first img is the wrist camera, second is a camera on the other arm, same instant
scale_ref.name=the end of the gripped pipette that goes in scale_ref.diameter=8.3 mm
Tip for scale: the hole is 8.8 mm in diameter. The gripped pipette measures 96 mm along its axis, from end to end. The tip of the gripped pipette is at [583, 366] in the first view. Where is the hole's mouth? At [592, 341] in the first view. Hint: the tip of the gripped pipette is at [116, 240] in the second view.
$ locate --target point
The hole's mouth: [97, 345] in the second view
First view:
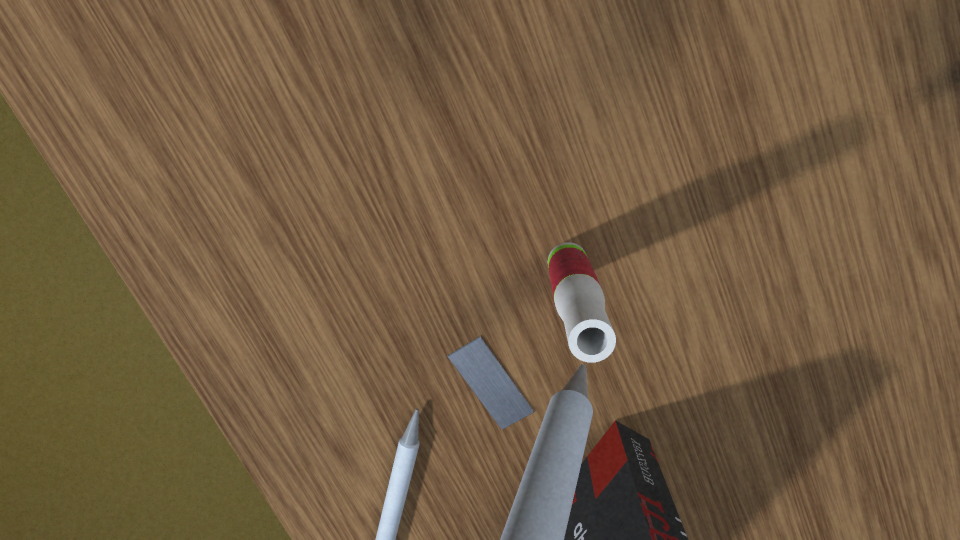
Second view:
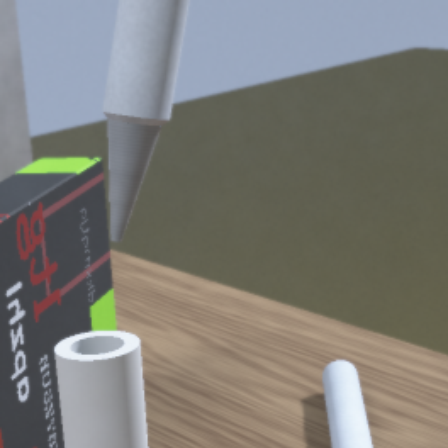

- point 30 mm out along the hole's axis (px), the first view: [607, 392]
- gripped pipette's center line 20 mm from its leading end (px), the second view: [137, 108]
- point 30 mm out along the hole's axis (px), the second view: [80, 158]
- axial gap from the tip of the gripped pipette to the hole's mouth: 17 mm
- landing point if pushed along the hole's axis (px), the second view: [124, 341]
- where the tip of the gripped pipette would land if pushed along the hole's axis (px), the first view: [576, 341]
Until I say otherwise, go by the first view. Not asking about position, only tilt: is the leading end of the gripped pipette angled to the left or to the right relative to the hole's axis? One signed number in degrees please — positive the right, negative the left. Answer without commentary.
+15
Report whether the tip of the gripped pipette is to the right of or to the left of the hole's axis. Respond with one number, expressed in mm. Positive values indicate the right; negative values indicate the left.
-4
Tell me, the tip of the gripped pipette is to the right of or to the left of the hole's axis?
left
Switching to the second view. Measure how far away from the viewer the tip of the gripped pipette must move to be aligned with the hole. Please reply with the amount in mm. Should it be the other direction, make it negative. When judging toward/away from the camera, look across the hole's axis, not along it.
-1
